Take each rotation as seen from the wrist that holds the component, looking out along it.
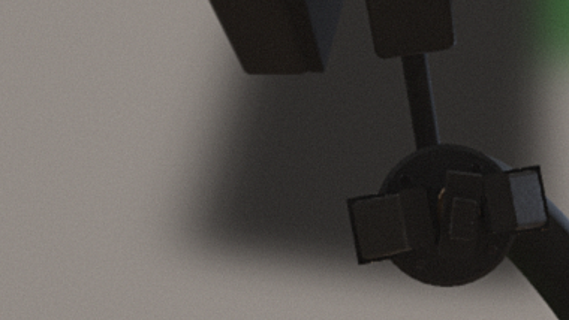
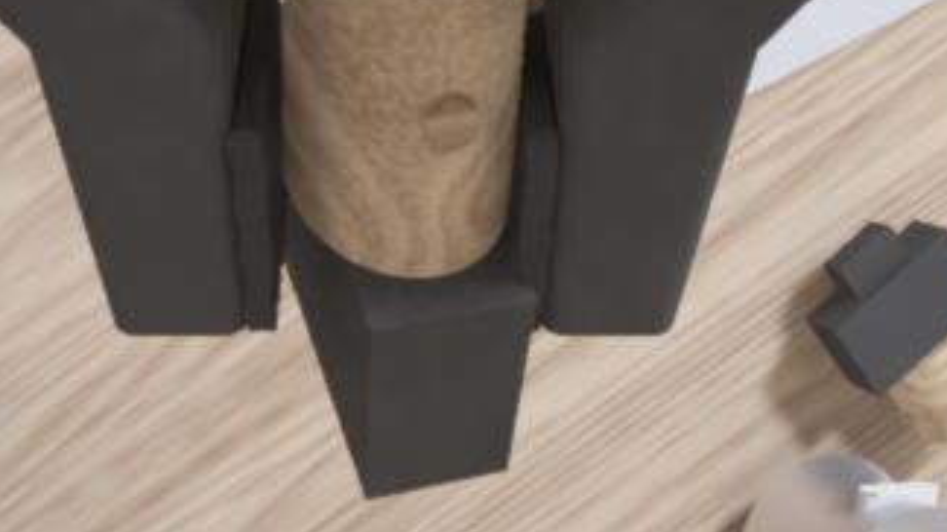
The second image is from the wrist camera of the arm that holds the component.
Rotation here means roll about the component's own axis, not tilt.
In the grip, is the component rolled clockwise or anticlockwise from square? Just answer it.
anticlockwise
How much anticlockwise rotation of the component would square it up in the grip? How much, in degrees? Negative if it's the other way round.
-16
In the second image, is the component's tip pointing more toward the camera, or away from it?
away
